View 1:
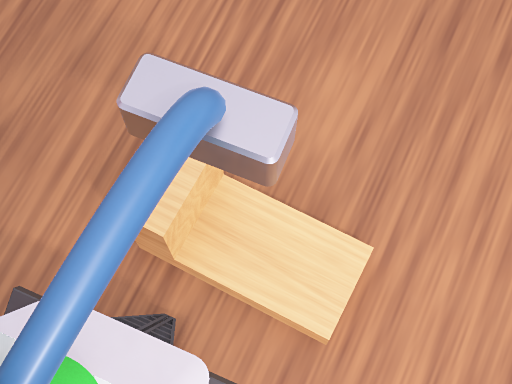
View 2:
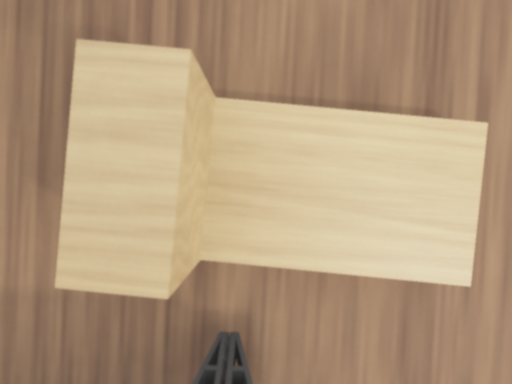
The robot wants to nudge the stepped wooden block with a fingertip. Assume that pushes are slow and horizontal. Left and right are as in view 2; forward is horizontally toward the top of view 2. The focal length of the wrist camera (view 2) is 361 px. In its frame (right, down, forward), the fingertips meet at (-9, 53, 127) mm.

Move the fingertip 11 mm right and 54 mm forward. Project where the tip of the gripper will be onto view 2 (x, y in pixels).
(261, 188)

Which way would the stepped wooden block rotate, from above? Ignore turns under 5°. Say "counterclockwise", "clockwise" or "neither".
neither
